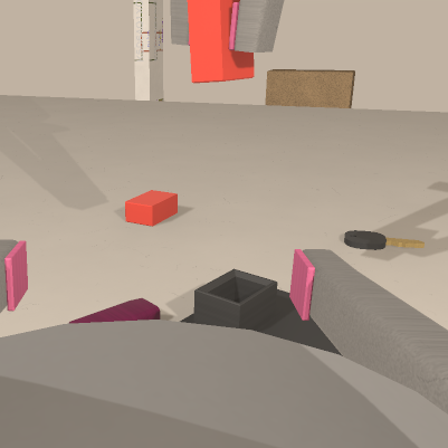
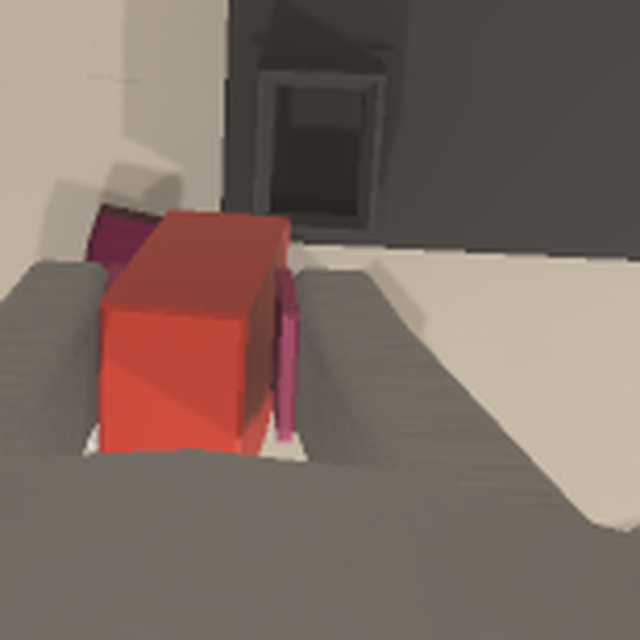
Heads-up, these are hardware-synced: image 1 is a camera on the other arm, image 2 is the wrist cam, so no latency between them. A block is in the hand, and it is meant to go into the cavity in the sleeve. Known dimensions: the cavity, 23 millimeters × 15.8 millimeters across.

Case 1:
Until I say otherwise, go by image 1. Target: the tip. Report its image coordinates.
[223, 80]
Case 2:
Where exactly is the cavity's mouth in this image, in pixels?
[236, 285]
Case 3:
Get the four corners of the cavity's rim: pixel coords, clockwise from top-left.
[205, 289], [235, 272], [267, 281], [237, 299]
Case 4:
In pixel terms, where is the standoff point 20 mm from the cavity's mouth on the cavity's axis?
[238, 240]
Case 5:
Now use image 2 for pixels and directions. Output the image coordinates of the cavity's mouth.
[316, 154]
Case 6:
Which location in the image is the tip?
[226, 298]
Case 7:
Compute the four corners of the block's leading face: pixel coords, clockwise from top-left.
[175, 212], [285, 220], [277, 381], [171, 371]
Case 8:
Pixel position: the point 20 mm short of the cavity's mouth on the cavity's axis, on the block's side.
[316, 180]
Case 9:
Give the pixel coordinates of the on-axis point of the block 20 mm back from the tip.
[197, 356]
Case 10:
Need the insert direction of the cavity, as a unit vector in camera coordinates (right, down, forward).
[0.10, -0.30, 0.95]
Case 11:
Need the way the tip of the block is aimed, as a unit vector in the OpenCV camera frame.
[0.18, -0.30, 0.94]
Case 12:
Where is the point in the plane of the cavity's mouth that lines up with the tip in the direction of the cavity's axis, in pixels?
[257, 150]
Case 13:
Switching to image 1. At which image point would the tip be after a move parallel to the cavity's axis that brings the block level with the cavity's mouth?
[216, 278]
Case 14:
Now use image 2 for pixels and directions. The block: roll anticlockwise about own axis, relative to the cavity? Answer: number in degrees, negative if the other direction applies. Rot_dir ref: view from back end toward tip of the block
0
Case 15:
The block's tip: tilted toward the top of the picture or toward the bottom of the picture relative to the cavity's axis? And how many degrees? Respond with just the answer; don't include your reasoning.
0 degrees
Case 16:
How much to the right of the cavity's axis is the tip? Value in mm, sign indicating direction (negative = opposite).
-10.4
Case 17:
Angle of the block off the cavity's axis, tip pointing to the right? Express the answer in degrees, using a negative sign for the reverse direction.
+5
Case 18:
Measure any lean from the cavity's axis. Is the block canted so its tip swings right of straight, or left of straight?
Right
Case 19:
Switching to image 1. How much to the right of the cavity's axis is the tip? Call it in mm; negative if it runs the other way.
-8.6
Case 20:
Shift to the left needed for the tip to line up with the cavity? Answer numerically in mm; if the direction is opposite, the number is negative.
-8.6
